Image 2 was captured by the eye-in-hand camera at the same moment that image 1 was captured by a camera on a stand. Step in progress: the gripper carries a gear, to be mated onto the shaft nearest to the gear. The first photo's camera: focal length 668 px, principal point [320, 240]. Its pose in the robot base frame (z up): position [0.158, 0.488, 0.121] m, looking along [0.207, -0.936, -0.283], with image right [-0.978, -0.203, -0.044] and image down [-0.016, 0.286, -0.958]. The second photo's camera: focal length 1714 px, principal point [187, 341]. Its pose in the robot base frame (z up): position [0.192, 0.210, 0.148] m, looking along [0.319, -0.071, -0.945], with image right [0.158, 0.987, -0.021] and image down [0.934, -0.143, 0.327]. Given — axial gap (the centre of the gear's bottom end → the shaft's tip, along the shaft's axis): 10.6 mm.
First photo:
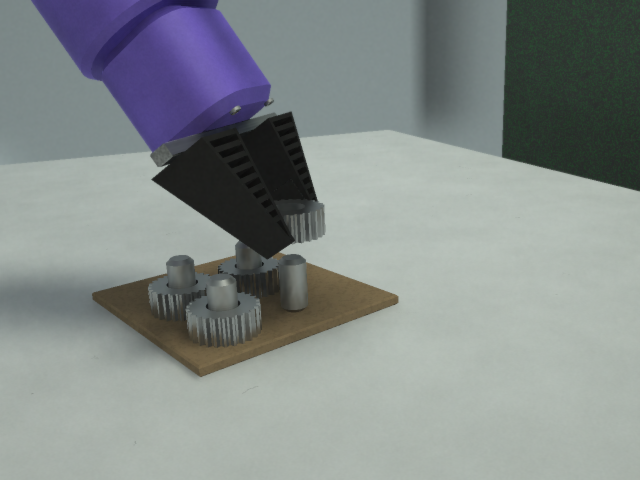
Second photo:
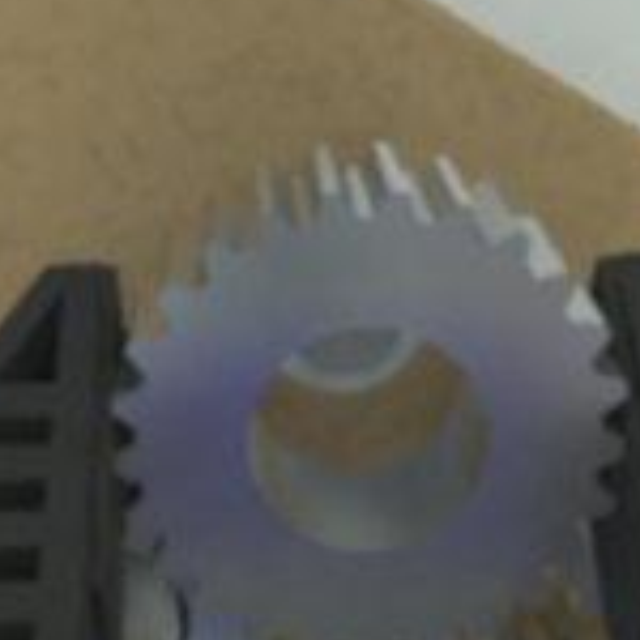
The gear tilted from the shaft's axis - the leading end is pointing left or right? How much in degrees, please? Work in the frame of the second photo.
0°
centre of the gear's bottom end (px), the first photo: [290, 234]
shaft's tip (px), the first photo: [291, 257]
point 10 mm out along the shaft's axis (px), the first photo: [290, 235]
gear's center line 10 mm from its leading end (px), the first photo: [289, 212]
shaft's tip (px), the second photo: [344, 320]
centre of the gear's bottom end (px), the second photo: [353, 370]
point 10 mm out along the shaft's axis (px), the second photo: [354, 367]
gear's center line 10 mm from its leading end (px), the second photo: [365, 426]
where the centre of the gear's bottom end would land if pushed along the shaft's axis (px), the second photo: [343, 321]
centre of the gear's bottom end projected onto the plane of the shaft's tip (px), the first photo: [291, 257]
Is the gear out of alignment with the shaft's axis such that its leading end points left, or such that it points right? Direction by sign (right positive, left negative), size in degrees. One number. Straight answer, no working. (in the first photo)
0
